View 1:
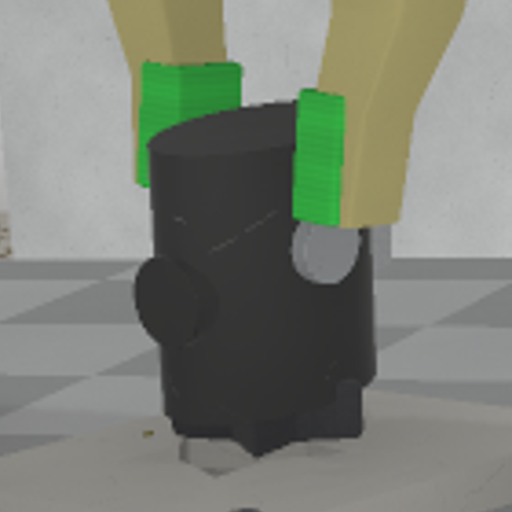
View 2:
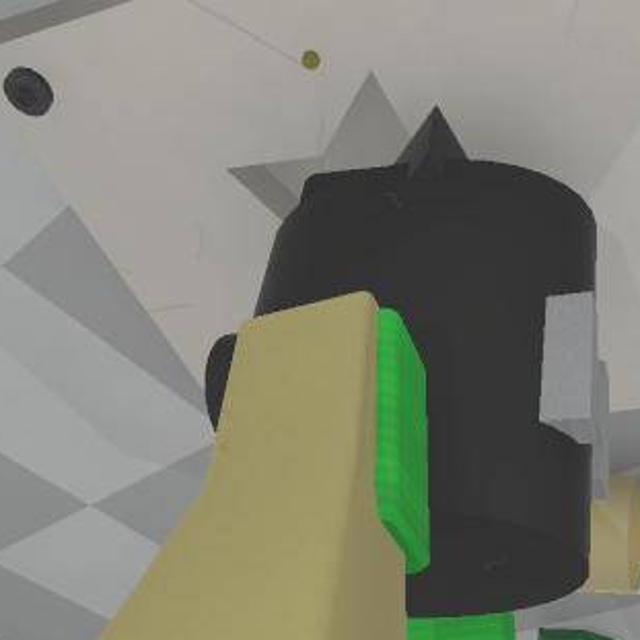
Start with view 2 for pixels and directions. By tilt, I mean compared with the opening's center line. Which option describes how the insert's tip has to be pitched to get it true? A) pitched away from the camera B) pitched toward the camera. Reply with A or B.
A

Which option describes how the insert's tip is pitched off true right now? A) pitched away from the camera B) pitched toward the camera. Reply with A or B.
B

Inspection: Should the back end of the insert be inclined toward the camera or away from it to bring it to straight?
The back end should be inclined 6° toward the camera.

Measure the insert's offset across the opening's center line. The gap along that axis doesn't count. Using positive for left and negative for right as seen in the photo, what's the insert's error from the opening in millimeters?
-7.3 mm

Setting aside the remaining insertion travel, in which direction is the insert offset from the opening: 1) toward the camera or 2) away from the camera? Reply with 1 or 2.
1

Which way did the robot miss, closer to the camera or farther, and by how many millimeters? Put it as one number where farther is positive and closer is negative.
-3.9 mm
